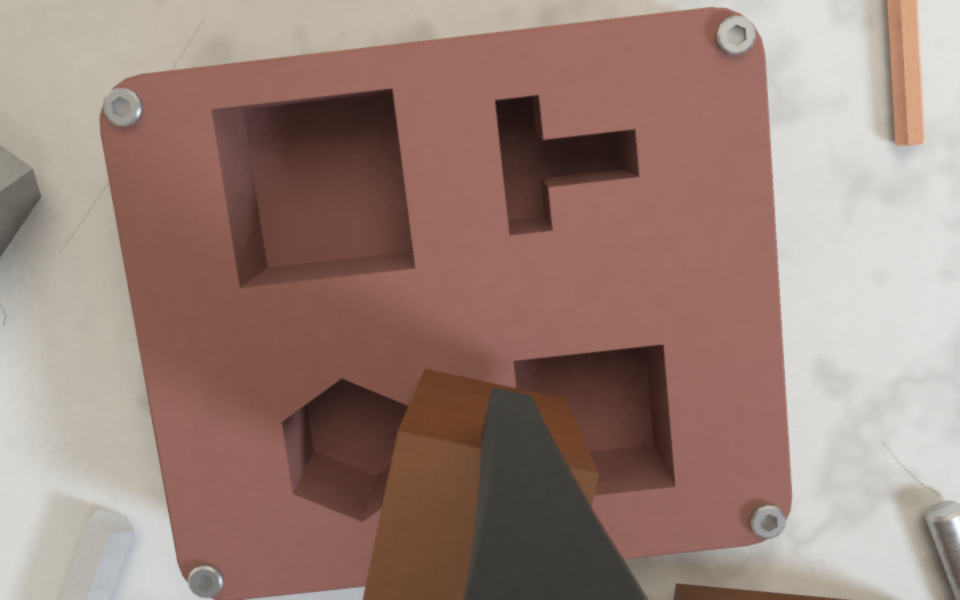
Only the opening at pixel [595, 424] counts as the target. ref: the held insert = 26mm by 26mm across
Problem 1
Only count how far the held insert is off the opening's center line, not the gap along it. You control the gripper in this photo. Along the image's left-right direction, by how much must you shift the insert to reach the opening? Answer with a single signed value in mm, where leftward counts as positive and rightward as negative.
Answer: -22.0 mm
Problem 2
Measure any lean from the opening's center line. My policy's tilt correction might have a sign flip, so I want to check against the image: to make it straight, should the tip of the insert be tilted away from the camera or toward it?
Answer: The tip should be tilted toward the camera.
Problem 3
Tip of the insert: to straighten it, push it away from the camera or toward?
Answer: Toward
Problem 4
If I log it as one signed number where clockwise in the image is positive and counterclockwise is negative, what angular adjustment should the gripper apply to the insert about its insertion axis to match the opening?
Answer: -18.6°
